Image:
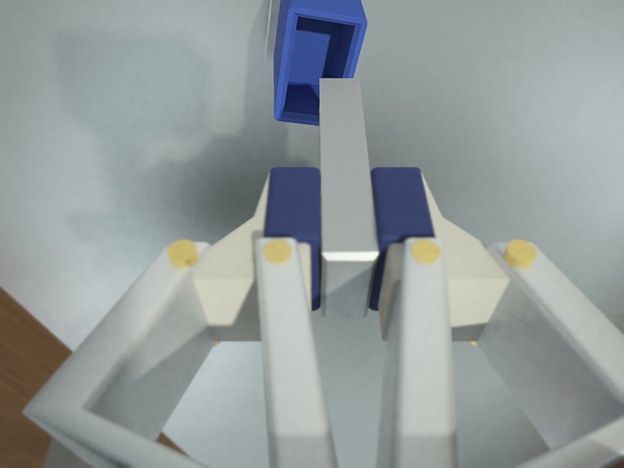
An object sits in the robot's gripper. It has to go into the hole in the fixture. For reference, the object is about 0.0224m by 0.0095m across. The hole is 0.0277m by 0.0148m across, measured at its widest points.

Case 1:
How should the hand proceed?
Swing the object's tail end 4 deg right and 3 deg closer to the camera, pivoting on its tip. Twist it 11 deg clockwise, as seen from its tail end. Move the object 0.39 cm left and 0.35 cm closer to the camera. Then slide it straight in.
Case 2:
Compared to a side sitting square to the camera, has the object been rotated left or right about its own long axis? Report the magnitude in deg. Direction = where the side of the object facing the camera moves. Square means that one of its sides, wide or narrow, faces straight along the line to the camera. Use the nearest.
Right, 5 deg
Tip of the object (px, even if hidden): [337, 114]
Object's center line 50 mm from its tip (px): [346, 280]
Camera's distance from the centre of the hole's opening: 13.3 cm
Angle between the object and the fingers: 4 deg
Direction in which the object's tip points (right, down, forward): [-0.01, -0.79, 0.61]
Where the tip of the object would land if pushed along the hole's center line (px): [332, 83]
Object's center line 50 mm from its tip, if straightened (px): [362, 271]
